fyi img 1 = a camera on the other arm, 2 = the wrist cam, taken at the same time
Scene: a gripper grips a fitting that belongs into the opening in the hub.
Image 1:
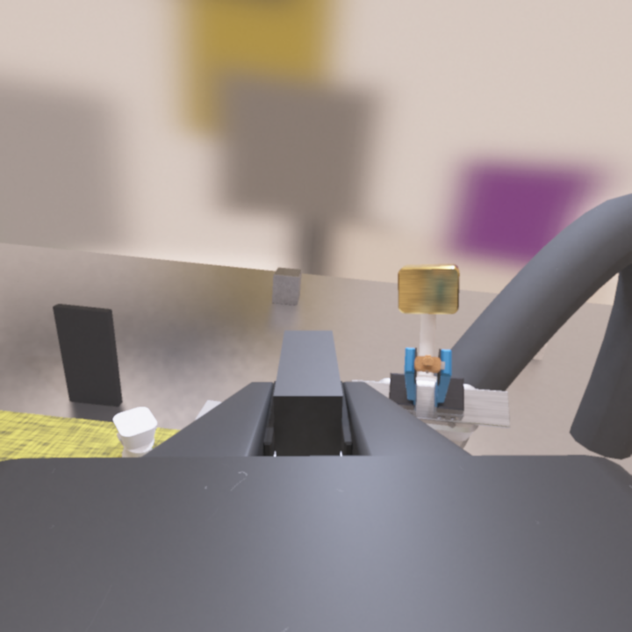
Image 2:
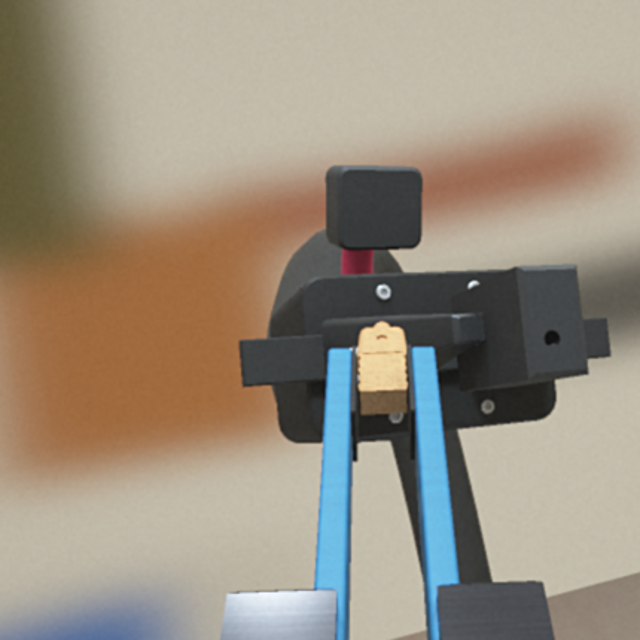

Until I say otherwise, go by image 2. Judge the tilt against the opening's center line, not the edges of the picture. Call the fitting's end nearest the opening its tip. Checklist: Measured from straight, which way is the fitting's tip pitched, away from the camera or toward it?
The tip is pitched 25° away from the camera.
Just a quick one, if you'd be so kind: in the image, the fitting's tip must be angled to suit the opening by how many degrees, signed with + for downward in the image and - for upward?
+23°
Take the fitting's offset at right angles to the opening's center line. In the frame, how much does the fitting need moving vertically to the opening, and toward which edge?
14.9 mm, toward the bottom edge
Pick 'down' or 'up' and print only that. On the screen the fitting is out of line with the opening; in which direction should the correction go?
down
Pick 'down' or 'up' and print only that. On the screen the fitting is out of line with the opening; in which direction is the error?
up
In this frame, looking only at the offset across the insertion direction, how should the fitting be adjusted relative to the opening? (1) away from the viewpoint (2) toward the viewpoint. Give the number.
1
